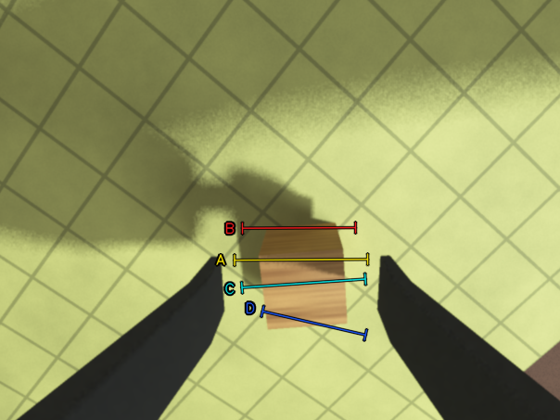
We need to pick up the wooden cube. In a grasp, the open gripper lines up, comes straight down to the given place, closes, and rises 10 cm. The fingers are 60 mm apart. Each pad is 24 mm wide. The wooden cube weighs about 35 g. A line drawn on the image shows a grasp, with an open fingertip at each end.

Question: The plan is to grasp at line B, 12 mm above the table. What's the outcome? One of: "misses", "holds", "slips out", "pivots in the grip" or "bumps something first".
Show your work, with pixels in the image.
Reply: Open fingertips: [242, 228] and [355, 227]
Way in: clear.
The fingers overlap it by 27 mm from their tips.
Width at the pads: 38 mm
Once gripped, the pads press on it head-on.
Weight: about 35 g
Center of mass: [304, 272], 17 mm horizontally from the middle of where it's gripped
The pads can hold that.
Answer: holds
